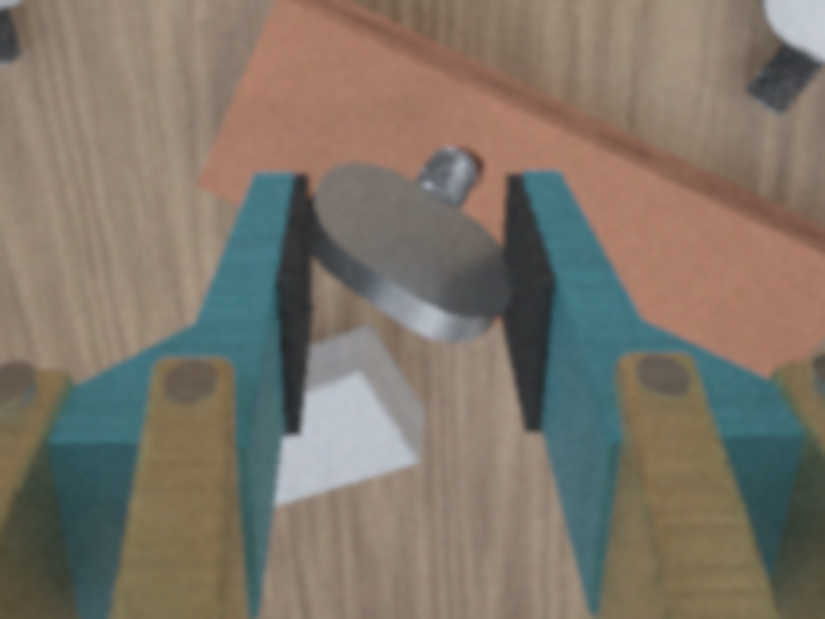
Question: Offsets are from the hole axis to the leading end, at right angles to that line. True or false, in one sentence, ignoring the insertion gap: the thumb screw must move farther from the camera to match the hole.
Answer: True, it must move farther from the camera.

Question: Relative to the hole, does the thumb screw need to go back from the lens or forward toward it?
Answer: Back from the lens, 8.1 mm.

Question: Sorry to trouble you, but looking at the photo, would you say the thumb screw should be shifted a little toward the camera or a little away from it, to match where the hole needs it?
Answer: away

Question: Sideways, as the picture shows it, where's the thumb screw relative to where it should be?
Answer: Too far left

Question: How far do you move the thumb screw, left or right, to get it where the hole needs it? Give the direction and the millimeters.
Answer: 1.2 mm right

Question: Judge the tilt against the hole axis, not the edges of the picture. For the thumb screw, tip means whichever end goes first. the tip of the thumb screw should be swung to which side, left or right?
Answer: left

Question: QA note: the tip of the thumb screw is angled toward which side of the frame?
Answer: Right

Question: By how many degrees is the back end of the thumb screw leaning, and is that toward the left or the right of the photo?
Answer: 13°, toward the left.
